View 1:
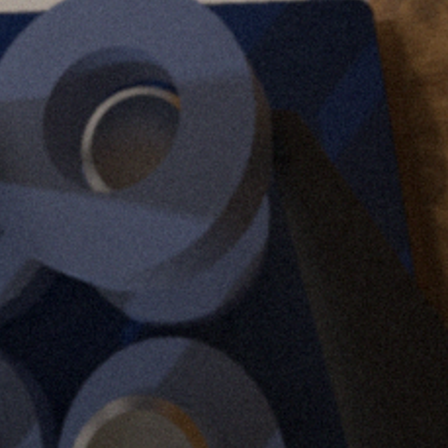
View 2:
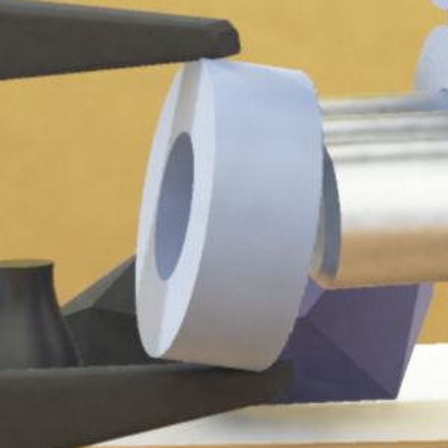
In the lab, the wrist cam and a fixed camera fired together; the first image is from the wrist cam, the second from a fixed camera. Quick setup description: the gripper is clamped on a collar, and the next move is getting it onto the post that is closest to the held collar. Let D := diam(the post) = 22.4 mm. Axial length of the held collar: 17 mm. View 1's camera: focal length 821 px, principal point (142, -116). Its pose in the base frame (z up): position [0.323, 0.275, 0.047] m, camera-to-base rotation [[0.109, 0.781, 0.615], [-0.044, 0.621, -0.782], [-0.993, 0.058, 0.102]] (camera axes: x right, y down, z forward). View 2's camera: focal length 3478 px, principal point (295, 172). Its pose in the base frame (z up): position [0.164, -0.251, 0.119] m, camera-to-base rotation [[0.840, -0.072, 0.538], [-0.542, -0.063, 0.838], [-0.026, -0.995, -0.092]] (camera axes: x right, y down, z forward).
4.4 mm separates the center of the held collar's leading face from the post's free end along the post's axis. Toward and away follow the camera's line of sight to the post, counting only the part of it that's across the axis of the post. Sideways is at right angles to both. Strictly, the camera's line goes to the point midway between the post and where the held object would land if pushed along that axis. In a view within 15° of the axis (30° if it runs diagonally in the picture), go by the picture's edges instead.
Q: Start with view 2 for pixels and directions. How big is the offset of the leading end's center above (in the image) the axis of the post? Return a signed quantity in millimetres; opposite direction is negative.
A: -0.5
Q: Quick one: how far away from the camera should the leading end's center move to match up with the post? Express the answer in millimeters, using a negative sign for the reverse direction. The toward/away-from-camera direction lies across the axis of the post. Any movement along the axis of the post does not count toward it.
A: -1.2
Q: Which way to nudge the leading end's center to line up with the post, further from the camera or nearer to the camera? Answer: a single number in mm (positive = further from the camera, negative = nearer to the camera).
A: -1.2
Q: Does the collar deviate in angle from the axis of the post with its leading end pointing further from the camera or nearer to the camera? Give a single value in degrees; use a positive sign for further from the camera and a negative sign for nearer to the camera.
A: 0.8
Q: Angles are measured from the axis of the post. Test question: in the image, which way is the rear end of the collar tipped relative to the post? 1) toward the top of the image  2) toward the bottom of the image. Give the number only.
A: 1
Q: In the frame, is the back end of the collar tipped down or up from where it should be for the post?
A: up
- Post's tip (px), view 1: (141, 144)
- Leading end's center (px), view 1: (141, 144)
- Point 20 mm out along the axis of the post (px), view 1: (126, 108)
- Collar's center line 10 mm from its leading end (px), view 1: (123, 127)
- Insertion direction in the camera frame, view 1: [0.12, 0.55, 0.83]
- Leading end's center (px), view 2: (279, 221)
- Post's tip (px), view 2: (309, 216)
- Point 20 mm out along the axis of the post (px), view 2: (180, 223)
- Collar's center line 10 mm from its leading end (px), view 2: (215, 212)
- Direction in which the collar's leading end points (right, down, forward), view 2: [0.96, 0.14, 0.25]
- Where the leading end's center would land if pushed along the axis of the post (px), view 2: (307, 219)
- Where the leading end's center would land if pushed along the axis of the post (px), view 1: (144, 151)
